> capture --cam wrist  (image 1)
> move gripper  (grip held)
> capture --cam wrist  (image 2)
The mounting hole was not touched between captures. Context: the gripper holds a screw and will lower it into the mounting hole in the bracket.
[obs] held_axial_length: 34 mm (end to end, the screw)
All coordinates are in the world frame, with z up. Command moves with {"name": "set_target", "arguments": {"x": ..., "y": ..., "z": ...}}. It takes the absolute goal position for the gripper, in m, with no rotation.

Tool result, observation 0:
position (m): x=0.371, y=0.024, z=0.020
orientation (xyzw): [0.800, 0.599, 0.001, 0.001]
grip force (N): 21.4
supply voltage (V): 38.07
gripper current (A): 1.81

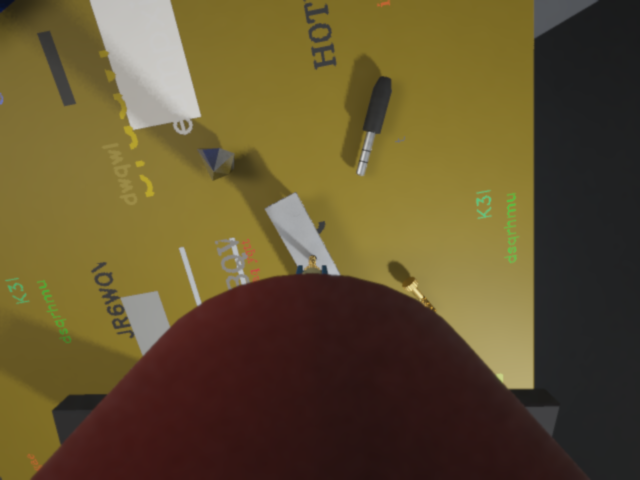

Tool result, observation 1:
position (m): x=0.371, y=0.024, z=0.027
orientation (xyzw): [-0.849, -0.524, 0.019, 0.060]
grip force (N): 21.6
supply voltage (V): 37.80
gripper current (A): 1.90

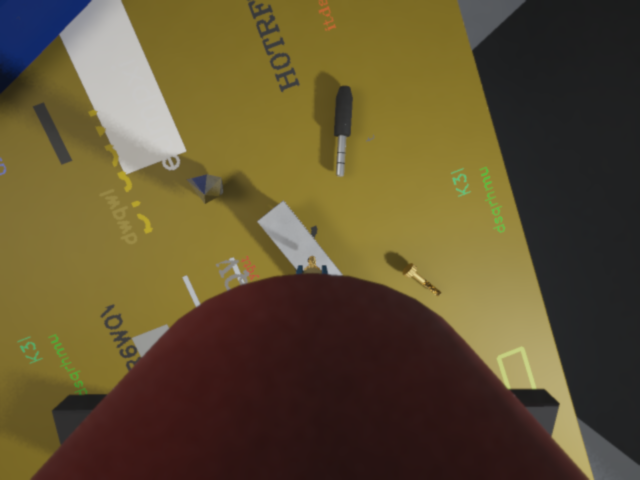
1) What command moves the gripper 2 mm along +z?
{"name": "set_target", "arguments": {"x": 0.371, "y": 0.024, "z": 0.029}}
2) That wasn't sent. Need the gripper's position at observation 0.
x=0.371, y=0.024, z=0.020
